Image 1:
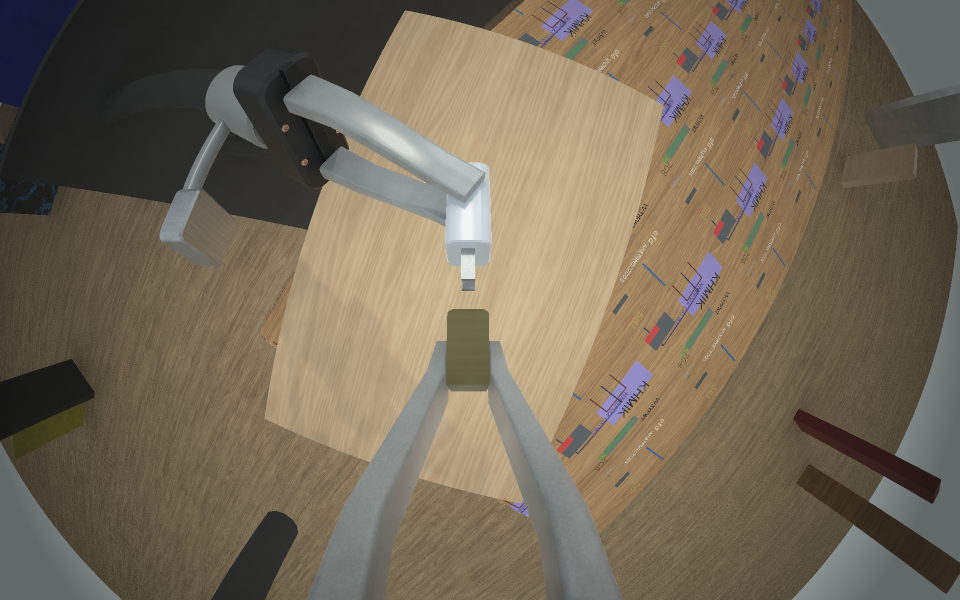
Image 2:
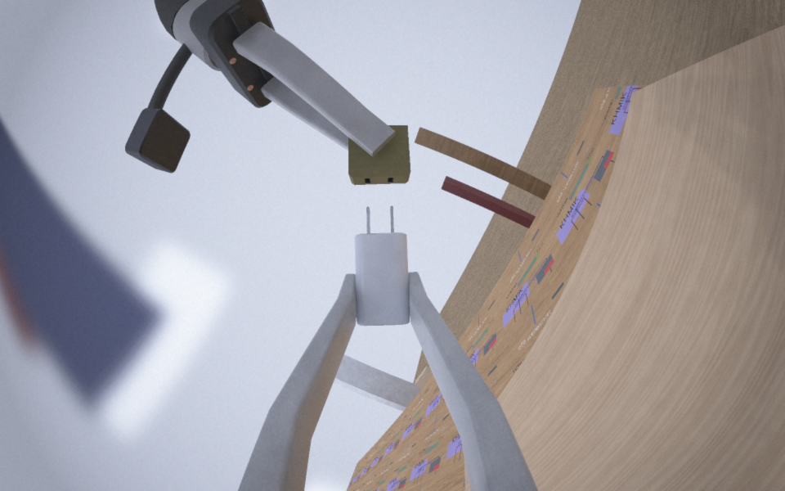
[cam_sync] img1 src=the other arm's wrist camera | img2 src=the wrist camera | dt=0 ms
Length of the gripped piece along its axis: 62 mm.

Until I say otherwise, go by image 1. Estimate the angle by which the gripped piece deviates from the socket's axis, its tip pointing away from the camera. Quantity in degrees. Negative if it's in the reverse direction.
0

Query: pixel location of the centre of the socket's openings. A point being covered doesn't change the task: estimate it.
[468, 318]

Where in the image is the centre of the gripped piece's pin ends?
[468, 285]

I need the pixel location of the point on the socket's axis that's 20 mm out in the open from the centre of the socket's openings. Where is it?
[468, 276]

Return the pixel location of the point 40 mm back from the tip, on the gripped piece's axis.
[468, 211]

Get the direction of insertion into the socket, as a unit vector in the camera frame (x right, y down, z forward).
[0.00, 0.95, -0.32]

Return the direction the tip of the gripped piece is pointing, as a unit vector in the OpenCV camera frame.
[0.00, 0.95, -0.32]

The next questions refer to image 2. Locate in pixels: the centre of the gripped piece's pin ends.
[379, 207]

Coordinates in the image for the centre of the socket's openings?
[379, 180]

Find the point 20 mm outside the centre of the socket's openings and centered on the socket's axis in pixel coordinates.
[380, 215]

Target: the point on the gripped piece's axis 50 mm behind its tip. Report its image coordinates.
[382, 300]

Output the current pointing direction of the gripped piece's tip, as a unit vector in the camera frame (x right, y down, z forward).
[-0.03, -0.99, 0.11]

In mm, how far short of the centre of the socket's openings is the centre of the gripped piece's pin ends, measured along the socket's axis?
16 mm

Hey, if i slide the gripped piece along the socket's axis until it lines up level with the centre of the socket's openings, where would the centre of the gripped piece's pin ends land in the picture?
[379, 180]

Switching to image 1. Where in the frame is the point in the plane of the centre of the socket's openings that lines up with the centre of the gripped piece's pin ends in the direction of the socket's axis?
[468, 318]
